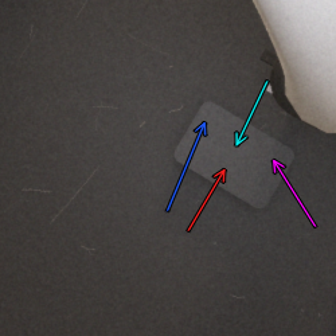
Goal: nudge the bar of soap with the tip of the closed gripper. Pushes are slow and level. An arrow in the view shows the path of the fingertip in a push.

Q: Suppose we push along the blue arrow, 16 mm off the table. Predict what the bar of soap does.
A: It slides, and turns clockwise by about 40° (seen from above).
